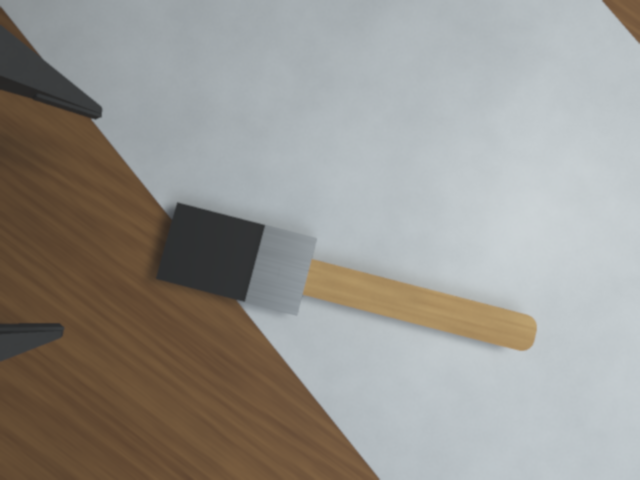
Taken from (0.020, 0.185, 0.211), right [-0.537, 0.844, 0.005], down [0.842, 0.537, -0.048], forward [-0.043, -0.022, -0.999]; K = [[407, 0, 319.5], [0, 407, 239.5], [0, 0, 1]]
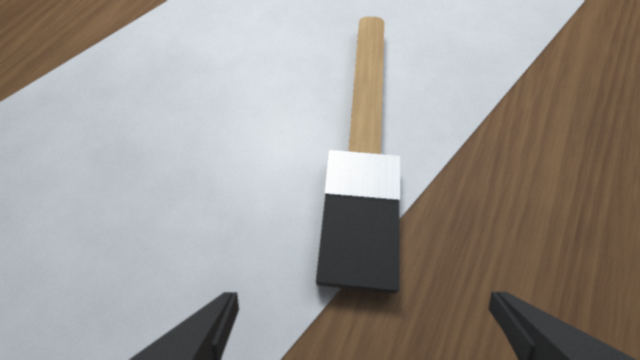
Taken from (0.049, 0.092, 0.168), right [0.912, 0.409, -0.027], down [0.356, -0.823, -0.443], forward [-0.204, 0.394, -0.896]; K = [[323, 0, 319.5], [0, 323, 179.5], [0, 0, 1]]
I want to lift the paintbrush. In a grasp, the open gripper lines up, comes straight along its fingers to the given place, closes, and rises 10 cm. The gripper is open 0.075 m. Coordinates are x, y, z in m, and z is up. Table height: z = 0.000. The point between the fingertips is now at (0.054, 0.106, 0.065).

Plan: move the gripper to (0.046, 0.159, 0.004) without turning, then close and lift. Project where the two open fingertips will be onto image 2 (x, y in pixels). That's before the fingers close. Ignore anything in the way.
(303, 211) and (443, 210)

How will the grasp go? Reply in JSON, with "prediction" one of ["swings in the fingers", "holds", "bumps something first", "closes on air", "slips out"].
{"prediction": "holds"}

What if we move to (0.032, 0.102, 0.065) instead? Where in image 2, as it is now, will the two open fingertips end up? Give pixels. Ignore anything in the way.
(170, 284) and (413, 283)

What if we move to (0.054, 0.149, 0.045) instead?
(303, 204) and (488, 203)

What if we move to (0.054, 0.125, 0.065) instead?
(267, 244) and (501, 243)

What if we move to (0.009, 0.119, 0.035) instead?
(181, 233) and (356, 232)

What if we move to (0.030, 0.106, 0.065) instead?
(174, 268) and (411, 267)
